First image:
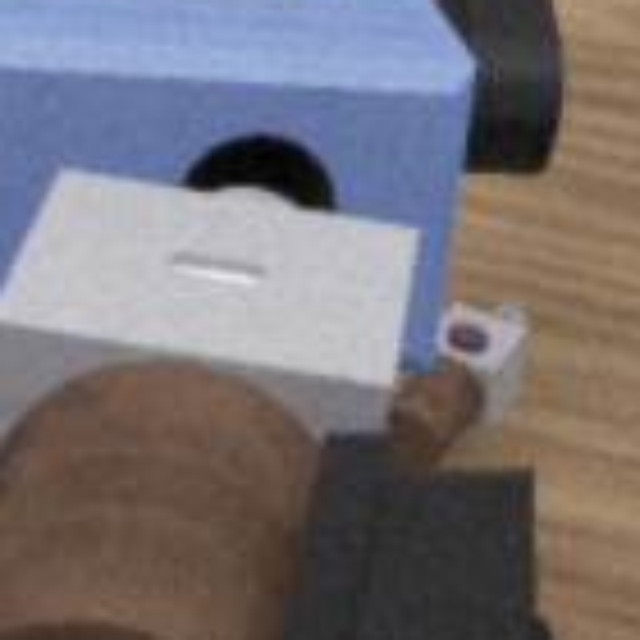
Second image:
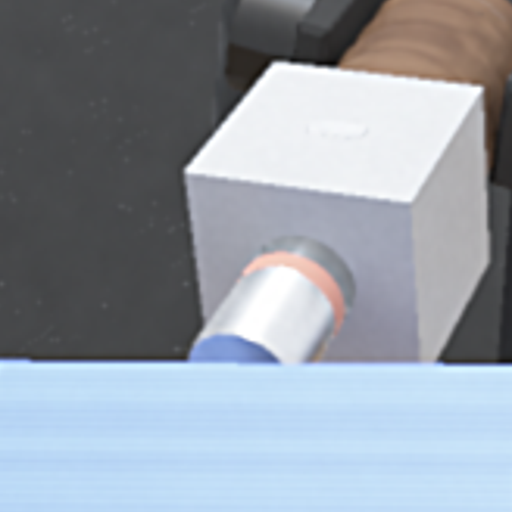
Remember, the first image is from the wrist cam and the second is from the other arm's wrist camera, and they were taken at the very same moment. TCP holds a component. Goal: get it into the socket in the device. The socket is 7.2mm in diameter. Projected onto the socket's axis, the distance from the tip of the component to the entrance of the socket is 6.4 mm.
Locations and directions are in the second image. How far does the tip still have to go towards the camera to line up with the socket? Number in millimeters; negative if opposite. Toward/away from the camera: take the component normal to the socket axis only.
-1
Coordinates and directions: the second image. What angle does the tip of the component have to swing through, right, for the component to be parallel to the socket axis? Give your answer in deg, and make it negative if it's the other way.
14.9
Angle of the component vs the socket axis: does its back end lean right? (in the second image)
yes
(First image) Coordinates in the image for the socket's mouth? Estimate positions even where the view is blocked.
[255, 210]
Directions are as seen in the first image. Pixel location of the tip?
[245, 254]
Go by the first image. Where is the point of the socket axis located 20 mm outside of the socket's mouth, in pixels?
[324, 384]
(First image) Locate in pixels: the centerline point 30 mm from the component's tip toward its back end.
[146, 582]
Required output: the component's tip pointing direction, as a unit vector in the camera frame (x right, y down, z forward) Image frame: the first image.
[0.00, -0.27, 0.96]
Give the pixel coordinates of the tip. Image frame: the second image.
[240, 378]
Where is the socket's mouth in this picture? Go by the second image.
[200, 452]
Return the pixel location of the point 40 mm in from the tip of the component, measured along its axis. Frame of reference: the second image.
[445, 70]
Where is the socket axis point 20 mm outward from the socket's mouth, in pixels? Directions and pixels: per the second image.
[248, 246]
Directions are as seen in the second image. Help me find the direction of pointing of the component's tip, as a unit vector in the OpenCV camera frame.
[-0.26, 0.49, -0.83]
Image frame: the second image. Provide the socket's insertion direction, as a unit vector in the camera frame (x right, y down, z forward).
[-0.01, 0.55, -0.84]
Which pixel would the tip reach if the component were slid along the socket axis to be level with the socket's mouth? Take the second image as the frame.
[224, 449]
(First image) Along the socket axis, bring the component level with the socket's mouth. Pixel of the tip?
[227, 204]
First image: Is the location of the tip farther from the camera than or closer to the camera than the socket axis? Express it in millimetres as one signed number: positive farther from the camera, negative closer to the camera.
-1
